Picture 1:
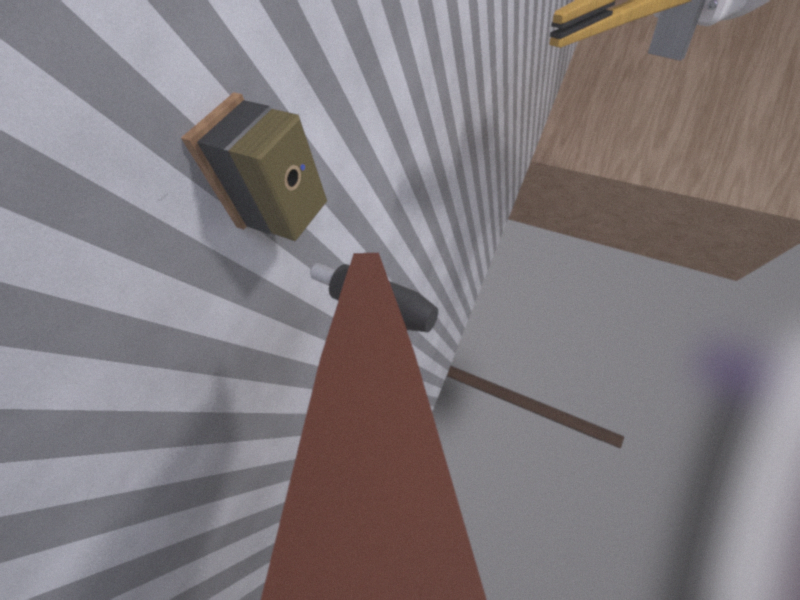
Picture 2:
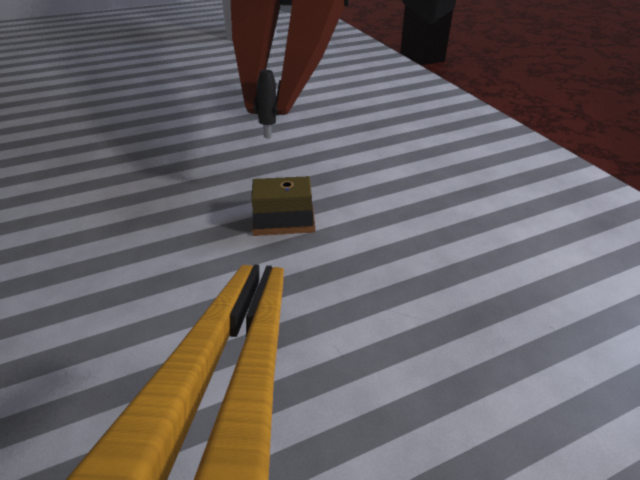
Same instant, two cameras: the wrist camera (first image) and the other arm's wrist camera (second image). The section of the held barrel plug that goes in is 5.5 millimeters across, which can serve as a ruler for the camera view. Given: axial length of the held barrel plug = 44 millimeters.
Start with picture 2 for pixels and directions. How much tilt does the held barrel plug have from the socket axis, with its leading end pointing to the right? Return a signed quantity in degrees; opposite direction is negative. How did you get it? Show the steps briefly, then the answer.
Leading end at (267, 137)
30 mm back along its center line: (266, 93)
If it were straight, that would be at (263, 94)
The difference has a component of 3.2 px to the right
At about 1.59 px/mm, that's 3.2 / 1.59 = 2.0 mm
Its rear end leans asin(2.0 / 30) = 4° that way, so its leading end points to the left
Answer: -4

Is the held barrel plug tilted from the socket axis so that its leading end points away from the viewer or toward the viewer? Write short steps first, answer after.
If it were straight, the held barrel plug would be seen about 63° from end-on
It's seen about 67° from end-on
Its rear end leans 67 - 63 = 4° away from the viewer, so its leading end points toward the viewer
Answer: toward

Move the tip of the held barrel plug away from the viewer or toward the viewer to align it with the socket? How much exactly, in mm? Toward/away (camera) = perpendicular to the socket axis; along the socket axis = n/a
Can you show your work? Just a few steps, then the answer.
Picture 2: leading end at (267, 137), socket at (287, 184)
Picture 1: leading end at (314, 270), socket at (292, 177)
Let g be the gap along the axis, d the offset away from picture 2's camera, and s the offset to the right in picture 2
s ≈ -10.3 mm
In picture 2 it looks 32.2 mm out along the axis: 0.84 g + 0.55 d + 0.01 s = 32.2
In picture 1 it looks 12.7 mm out along the axis: 0.8 g - 0.38 d - 0.47 s = 12.7
Solving: g = 21.9 mm, d = 25.3 mm
Answer: toward, 25.3 mm
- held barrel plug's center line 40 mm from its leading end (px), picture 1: (421, 315)
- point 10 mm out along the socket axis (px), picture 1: (316, 184)
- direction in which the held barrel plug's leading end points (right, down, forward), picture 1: [-0.84, -0.34, 0.42]
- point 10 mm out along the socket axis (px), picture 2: (286, 171)
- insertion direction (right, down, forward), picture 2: [0.00, 0.77, 0.64]
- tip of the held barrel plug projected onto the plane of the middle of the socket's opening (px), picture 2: (270, 165)
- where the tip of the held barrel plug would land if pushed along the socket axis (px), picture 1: (261, 250)
